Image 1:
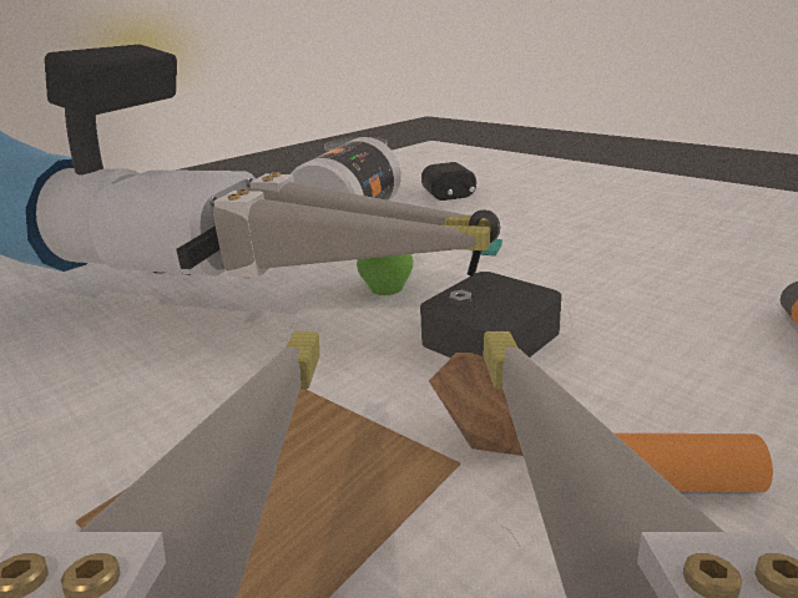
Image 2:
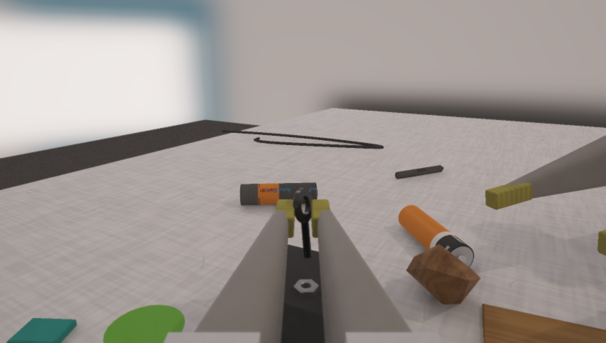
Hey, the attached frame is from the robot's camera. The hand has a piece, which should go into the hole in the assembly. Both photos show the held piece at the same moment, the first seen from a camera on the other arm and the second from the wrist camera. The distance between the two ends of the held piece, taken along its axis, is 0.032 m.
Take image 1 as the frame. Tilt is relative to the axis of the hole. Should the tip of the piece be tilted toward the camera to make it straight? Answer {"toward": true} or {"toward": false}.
{"toward": false}

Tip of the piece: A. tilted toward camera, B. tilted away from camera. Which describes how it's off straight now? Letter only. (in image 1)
A

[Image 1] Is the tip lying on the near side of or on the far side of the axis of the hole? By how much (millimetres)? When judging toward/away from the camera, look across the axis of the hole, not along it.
Near side, 1.8 mm

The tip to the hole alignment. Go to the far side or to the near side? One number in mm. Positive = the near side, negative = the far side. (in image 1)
-1.8

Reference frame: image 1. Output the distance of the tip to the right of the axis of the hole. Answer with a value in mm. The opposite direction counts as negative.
5.0

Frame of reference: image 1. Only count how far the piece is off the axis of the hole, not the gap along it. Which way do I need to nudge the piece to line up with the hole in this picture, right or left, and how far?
Left, 5.0 mm
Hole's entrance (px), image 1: (460, 294)
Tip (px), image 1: (470, 274)
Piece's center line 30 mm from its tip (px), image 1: (487, 214)
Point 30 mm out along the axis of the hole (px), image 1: (459, 235)
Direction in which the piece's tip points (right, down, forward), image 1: [-0.21, 0.89, 0.41]
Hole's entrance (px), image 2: (306, 285)
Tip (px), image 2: (307, 257)
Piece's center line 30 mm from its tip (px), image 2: (302, 192)
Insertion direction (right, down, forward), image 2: [0.00, 0.96, 0.28]
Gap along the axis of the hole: 11.0 mm
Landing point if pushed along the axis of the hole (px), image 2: (307, 278)
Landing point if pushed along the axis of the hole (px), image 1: (470, 296)
